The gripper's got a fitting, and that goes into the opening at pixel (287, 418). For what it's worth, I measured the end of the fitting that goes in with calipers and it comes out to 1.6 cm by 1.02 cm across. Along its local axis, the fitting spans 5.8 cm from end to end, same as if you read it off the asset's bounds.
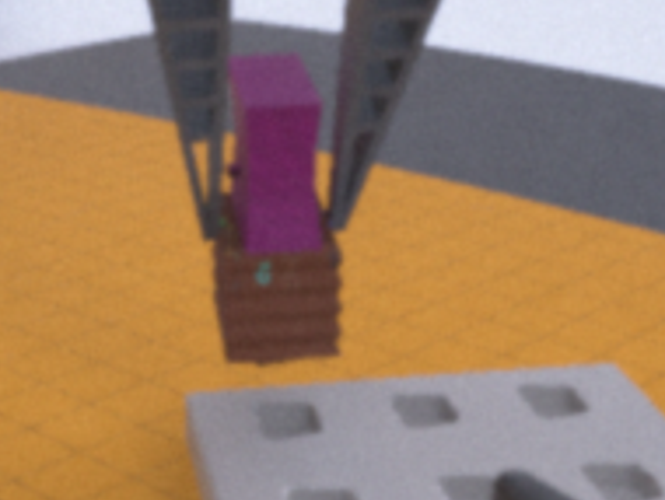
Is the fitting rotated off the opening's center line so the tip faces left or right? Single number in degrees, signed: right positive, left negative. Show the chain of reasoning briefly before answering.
Tip at (274, 347)
50 mm back along its center line: (272, 118)
If it were straight, that would be at (272, 110)
The difference has a component of 0.2 px left
At about 5.21 px/mm, that's 0.2 / 5.21 = 0.0 mm
Its tail end leans asin(0.0 / 50) = 0° that way
Answer: 0

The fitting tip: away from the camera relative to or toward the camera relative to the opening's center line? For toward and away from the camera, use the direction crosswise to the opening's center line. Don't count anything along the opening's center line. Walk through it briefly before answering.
Tip at (274, 347), opening at (287, 418)
Gap along the axis ≈ 11.7 mm
Pushed straight in, it lands at (275, 398)
Its miss has a component of 19.9 px away from the camera
Scale that way ≈ 2.01 px/mm
Offset = 19.9 / 2.01 = 9.9 mm
Answer: away

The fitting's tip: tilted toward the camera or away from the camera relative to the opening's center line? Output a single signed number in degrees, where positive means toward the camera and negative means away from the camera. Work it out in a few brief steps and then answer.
If it were straight, the fitting would be seen about 68° from end-on
It's seen about 61° from end-on
Its tail end leans 68 - 61 = 7° toward the camera, so its tip points away from the camera
Answer: -7

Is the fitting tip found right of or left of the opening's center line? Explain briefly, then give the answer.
Tip at (274, 347), opening at (287, 418)
Gap along the axis ≈ 11.7 mm
Pushed straight in, it lands at (275, 398)
Its miss has a component of 12.4 px left
Scale that way ≈ 4.83 px/mm
Offset = 12.4 / 4.83 = 2.6 mm
Answer: left
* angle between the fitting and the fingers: 21°
